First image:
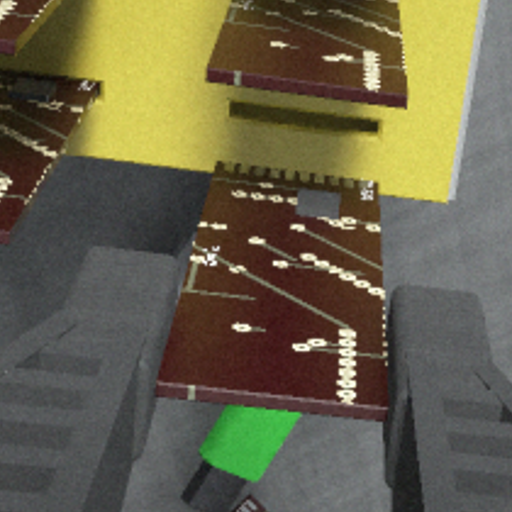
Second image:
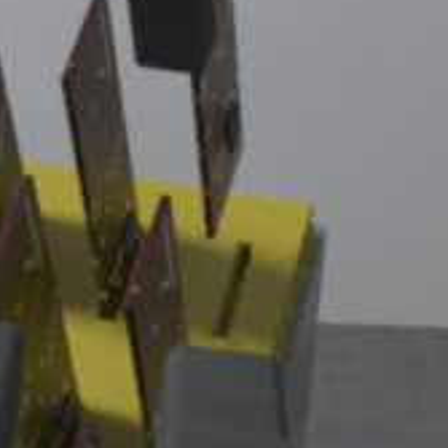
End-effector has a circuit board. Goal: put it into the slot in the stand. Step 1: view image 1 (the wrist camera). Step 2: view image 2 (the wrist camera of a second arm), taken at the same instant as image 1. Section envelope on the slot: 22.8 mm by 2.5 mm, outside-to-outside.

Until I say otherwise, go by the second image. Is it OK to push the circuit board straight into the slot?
Yes. It's lined up and straight, so push it straight in.
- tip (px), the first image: x=297, y=176
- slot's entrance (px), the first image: x=304, y=120
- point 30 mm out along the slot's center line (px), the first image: x=296, y=184
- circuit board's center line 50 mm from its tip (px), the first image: x=280, y=328
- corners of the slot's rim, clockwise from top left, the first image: x=229, y=102, x=379, y=122, x=377, y=138, x=228, y=118
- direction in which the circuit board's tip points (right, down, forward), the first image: [-0.06, -0.43, 0.90]
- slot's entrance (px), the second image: x=233, y=288
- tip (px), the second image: x=225, y=192
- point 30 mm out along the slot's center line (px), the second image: x=224, y=180
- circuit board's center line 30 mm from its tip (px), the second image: x=214, y=67
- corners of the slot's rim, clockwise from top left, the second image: x=240, y=241, x=253, y=243, x=225, y=337, x=212, y=335
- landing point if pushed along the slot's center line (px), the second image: x=233, y=288
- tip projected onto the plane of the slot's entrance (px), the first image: x=304, y=119
